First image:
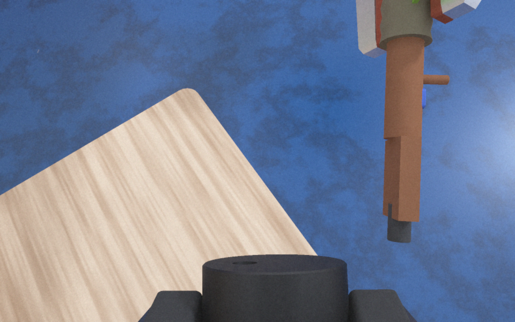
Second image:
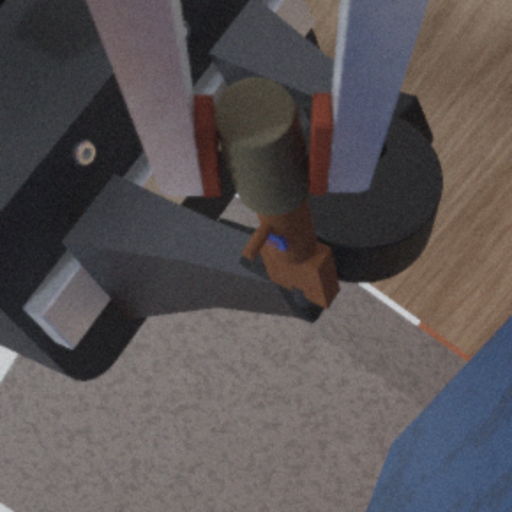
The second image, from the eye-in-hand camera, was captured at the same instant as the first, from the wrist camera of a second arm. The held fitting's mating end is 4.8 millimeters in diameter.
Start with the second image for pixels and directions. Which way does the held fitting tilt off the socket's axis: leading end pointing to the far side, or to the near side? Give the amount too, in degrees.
1° to the far side
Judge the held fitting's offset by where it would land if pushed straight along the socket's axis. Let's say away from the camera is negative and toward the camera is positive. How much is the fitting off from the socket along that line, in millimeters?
+32.3 mm
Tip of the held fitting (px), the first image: [398, 240]
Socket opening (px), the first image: [244, 262]
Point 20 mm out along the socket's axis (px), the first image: [243, 165]
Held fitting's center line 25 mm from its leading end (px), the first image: [402, 125]
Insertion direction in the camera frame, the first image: [0.02, 0.99, -0.15]
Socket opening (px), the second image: [373, 148]
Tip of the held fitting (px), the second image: [308, 295]
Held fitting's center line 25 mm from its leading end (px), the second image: [290, 234]
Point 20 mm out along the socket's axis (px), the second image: [381, 91]
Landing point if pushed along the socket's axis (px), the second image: [308, 303]
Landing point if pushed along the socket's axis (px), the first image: [400, 257]
